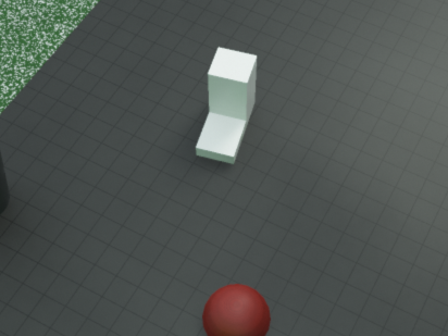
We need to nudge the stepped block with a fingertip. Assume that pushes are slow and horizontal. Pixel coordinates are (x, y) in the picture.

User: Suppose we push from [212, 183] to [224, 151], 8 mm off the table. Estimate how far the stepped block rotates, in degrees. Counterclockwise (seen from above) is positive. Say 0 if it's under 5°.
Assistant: 0
